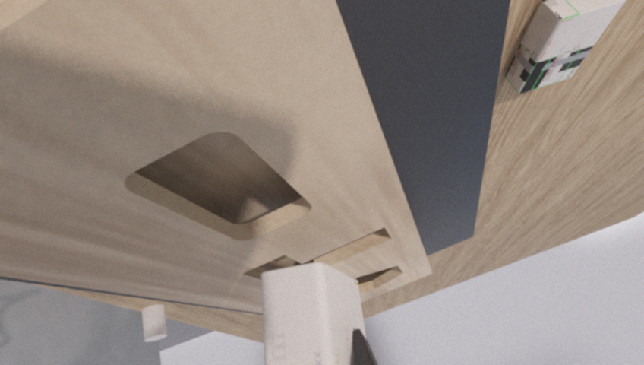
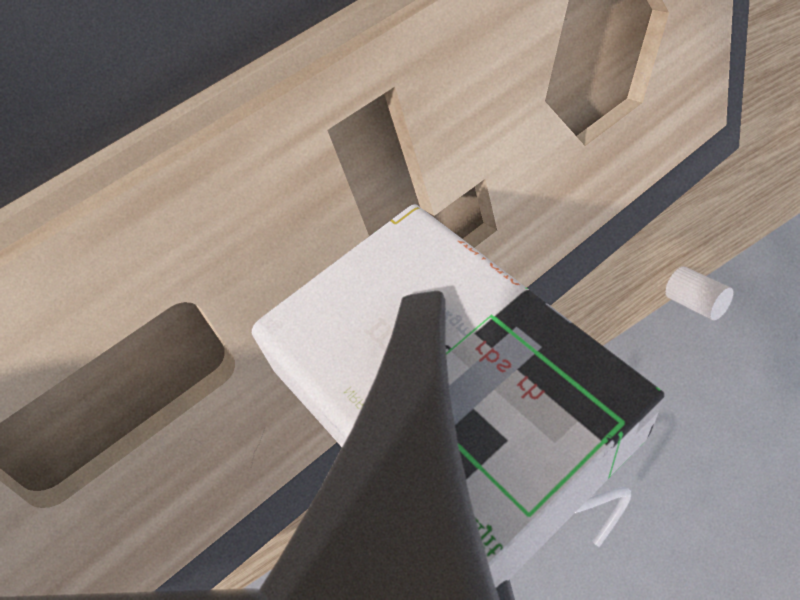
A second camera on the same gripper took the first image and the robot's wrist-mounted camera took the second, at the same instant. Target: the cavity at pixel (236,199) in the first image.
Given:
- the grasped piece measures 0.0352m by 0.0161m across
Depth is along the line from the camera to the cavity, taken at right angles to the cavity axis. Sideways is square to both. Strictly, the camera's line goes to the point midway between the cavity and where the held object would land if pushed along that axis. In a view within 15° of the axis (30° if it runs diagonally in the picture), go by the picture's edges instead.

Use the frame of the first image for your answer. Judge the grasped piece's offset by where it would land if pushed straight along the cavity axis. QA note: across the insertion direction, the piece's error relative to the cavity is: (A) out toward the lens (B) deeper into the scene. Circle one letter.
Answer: B
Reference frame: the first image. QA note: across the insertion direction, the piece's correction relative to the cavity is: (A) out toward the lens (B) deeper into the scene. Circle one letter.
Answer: A
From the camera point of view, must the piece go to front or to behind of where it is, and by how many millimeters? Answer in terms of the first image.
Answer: To front, 39 mm
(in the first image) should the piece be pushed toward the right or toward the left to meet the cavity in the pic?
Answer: toward the left
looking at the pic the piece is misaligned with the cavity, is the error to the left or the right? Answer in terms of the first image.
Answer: to the right
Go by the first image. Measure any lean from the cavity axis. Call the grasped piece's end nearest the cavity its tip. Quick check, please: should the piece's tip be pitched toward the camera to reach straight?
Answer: No
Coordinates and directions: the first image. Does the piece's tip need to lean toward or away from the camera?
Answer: It needs to lean away from the camera.
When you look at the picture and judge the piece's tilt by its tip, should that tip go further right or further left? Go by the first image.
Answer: The tip should go further left.
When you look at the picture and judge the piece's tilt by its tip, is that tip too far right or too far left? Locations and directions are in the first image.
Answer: The tip is too far right.
